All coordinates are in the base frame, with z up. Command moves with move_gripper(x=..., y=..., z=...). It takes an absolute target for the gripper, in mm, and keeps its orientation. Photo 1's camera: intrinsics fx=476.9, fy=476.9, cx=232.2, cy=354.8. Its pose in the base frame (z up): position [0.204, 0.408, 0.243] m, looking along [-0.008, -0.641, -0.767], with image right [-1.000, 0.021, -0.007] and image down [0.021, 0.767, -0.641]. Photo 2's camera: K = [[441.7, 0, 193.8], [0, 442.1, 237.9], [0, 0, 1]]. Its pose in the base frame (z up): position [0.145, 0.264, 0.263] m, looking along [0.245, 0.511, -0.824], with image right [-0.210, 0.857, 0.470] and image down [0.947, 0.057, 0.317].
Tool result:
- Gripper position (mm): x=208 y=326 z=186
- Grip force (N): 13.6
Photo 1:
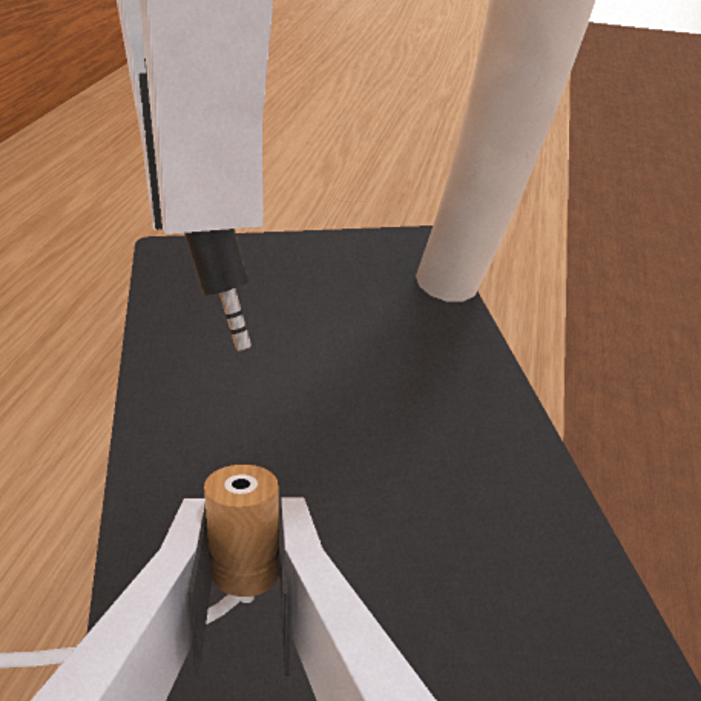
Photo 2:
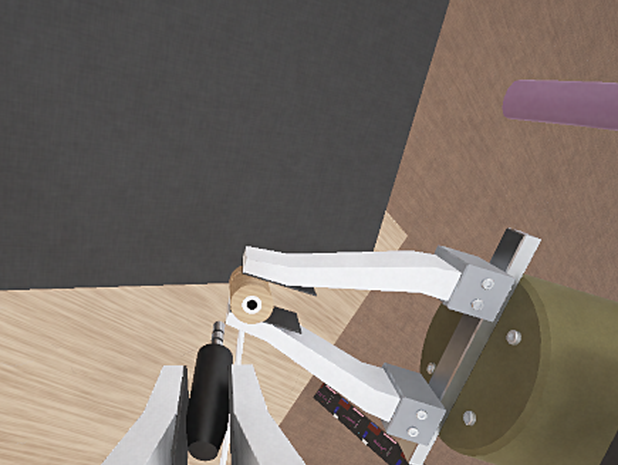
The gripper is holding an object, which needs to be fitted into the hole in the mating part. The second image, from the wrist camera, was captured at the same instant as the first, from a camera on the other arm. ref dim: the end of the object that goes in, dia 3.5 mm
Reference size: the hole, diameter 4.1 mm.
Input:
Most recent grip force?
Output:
13.6 N

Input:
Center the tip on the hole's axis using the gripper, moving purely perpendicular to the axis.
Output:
move_gripper(x=210, y=337, z=192)
